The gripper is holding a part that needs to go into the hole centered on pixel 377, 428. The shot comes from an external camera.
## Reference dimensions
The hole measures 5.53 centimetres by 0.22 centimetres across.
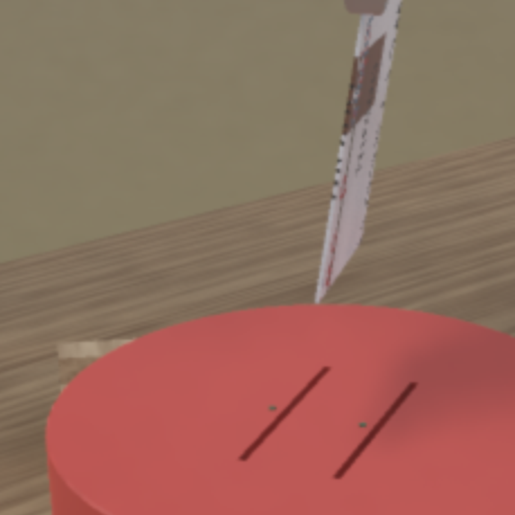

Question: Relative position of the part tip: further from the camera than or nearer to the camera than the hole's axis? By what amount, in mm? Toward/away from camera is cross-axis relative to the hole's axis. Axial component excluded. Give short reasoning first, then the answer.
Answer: Tip at (339, 271), hole at (377, 428)
Gap along the axis ≈ 41.1 mm
Pushed straight in, it lands at (339, 425)
Its miss has a component of 2.2 px further from the camera
Scale that way ≈ 1.87 px/mm
Offset = 2.2 / 1.87 = 1.2 mm
Answer: 1.2 mm further
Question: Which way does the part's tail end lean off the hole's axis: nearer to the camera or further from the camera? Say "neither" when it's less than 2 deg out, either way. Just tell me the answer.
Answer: Further
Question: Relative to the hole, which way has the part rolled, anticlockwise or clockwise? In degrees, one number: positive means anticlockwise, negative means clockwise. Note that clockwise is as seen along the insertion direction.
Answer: 10
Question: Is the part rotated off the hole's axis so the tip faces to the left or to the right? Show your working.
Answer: Tip at (339, 271)
50 mm back along its center line: (373, 61)
If it were straight, that would be at (339, 63)
The difference has a component of 34.3 px to the right
At about 4.46 px/mm, that's 34.3 / 4.46 = 7.7 mm
Its tail end leans asin(7.7 / 50) = 9° that way, so its tip points to the left
Answer: Left
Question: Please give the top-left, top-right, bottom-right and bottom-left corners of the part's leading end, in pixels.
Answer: (356, 243), (360, 243), (320, 302), (316, 301)
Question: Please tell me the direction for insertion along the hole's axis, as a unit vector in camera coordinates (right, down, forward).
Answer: [-0.04, 0.87, 0.50]
